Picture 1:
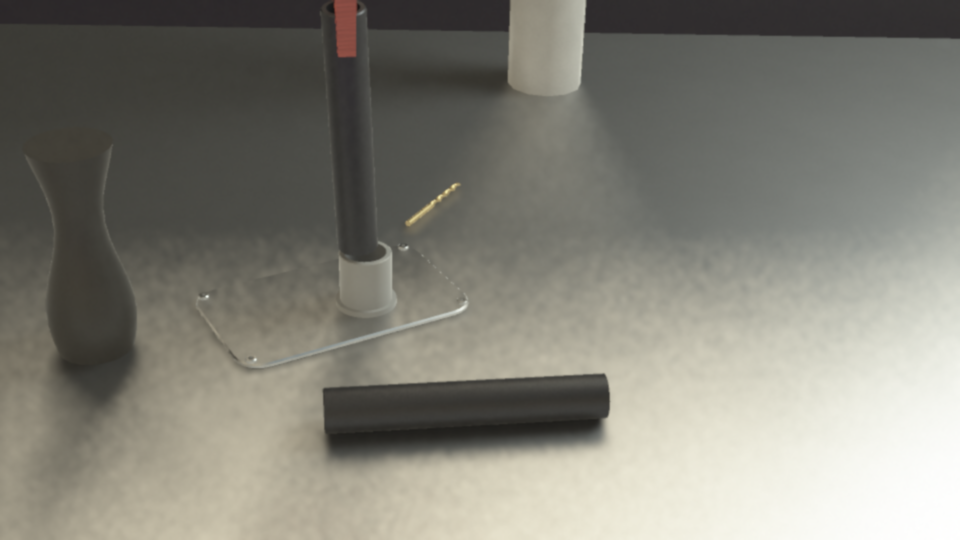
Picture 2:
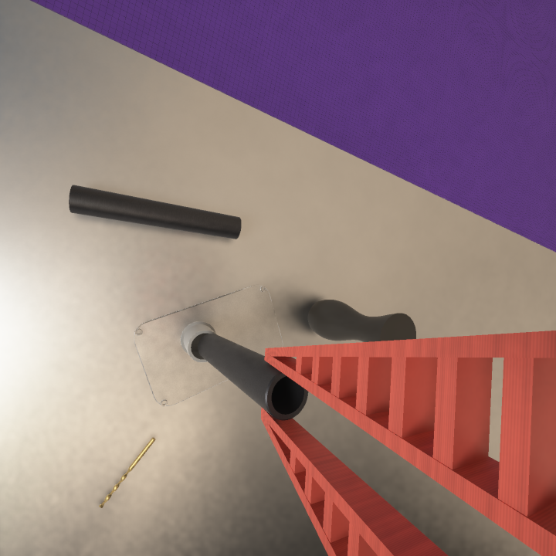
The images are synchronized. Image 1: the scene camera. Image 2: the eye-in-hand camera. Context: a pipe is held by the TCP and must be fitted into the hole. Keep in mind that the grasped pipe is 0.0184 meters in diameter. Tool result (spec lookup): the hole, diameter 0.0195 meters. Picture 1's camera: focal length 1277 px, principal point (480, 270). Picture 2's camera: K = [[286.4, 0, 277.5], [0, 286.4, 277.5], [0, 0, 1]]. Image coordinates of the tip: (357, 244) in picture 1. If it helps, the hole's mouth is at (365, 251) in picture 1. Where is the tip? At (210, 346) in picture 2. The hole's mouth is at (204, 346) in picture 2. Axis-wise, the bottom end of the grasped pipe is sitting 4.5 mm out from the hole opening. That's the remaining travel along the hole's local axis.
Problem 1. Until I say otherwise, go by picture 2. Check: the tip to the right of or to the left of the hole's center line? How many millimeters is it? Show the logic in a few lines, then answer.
Tip at (210, 346), hole at (204, 346)
Gap along the axis ≈ 4.5 mm
Pushed straight in, it lands at (209, 344)
Its miss has a component of 4.8 px to the right
Scale that way ≈ 1.39 px/mm
Offset = 4.8 / 1.39 = 3.5 mm
=> 3.5 mm right
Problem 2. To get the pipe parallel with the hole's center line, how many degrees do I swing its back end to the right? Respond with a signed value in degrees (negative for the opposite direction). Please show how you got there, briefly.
Tip at (210, 346)
50 mm back along its center line: (232, 360)
If it were straight, that would be at (229, 368)
The difference has a component of 3.9 px to the right
At about 1.75 px/mm, that's 3.9 / 1.75 = 2.2 mm
Its back end leans asin(2.2 / 50) = 3° that way, so its tip points to the left
=> -3
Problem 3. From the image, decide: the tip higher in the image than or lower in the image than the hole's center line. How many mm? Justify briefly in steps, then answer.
Tip at (210, 346), hole at (204, 346)
Gap along the axis ≈ 4.5 mm
Pushed straight in, it lands at (209, 344)
Its miss has a component of 0.9 px toward the top of the picture
Scale that way ≈ 1.35 px/mm
Offset = 0.9 / 1.35 = 0.7 mm
=> 0.7 mm higher
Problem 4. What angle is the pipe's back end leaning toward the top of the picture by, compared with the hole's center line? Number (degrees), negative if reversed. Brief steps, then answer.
Tip at (210, 346)
50 mm back along its center line: (232, 360)
If it were straight, that would be at (229, 368)
The difference has a component of 7.5 px toward the top of the picture
At about 1.75 px/mm, that's 7.5 / 1.75 = 4.3 mm
Its back end leans asin(4.3 / 50) = 5° that way, so its tip points toward the bottom of the picture
=> +5
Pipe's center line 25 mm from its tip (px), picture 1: (354, 197)
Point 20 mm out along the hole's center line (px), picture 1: (364, 212)
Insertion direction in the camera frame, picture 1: [-0.03, 0.87, 0.49]
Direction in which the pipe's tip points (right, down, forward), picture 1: [0.00, 0.82, 0.57]
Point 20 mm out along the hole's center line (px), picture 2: (210, 353)
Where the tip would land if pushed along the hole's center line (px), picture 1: (357, 253)
